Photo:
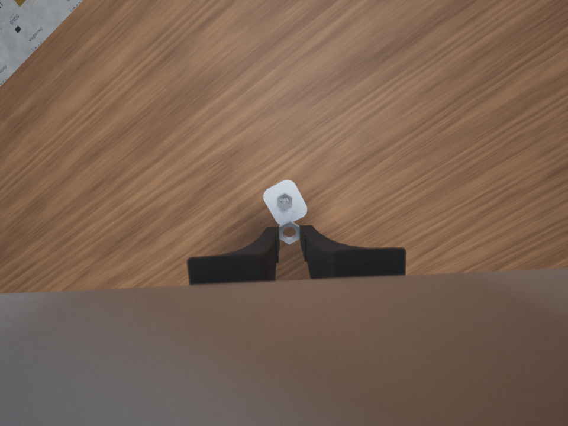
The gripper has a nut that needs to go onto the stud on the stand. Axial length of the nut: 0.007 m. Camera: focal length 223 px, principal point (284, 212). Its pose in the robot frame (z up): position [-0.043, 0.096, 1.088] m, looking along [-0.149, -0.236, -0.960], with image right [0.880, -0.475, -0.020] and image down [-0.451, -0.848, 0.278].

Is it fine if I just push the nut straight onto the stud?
Not yet. Tilt the nut's tail end 8° away from the camera, pivoting on its leading end. Move the nut 4.0 mm left and 8.5 mm toward the camera. Then guide it straight on.
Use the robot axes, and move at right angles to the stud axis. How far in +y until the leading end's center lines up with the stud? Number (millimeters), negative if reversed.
9.4
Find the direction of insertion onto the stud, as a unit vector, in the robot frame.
[0.00, 0.00, -1.00]
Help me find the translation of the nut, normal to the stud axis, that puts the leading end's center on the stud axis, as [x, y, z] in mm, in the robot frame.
[0.7, 9.4, 0.0]
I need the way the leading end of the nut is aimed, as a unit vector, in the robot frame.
[-0.08, -0.11, -0.99]
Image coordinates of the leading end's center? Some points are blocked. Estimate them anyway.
(289, 230)
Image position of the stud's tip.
(284, 205)
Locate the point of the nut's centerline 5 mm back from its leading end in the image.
(289, 232)
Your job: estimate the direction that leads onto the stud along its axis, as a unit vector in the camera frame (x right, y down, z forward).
[0.02, -0.28, 0.96]
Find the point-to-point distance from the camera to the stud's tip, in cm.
17.9 cm
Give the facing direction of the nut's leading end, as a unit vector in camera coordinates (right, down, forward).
[0.00, -0.14, 0.99]
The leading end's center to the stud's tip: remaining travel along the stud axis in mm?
Unclear from nearly end-on: probably 30 to 49 mm. A look from the side would help.
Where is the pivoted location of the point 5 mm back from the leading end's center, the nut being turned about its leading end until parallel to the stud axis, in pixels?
(289, 233)
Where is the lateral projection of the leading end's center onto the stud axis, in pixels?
(283, 218)
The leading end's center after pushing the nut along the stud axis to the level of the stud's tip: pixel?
(289, 215)
